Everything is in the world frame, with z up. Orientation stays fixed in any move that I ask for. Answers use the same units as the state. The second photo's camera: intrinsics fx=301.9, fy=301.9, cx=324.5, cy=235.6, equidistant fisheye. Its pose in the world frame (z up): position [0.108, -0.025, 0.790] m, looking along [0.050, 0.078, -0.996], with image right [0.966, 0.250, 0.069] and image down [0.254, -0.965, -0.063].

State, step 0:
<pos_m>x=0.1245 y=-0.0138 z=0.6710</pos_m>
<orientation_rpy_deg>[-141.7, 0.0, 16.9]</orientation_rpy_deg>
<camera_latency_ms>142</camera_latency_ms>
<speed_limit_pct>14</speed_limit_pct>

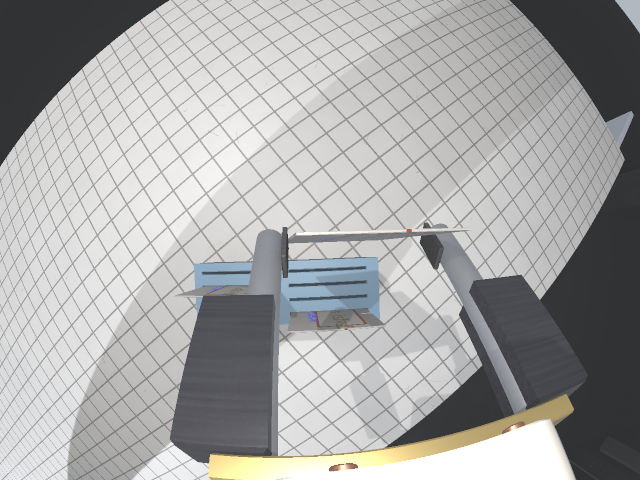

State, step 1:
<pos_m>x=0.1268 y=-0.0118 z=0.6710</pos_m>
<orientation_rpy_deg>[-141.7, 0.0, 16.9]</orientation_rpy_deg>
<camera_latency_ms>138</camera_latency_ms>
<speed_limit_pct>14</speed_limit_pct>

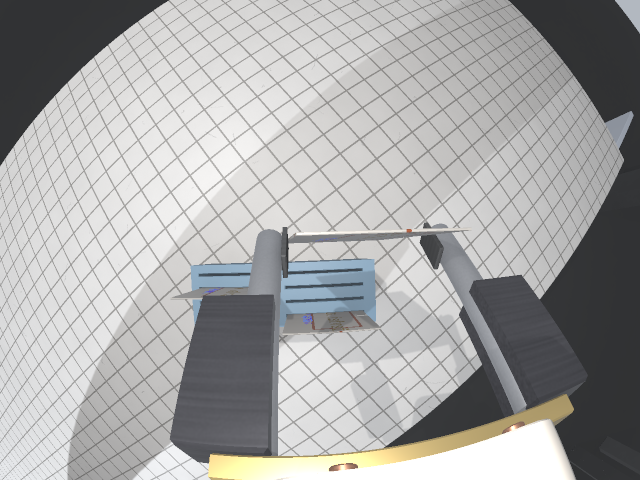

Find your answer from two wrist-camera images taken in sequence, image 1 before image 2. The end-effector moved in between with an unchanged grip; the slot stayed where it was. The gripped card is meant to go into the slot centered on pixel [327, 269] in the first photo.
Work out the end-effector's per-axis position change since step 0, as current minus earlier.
x=0.0023 y=0.0020 z=0.0000
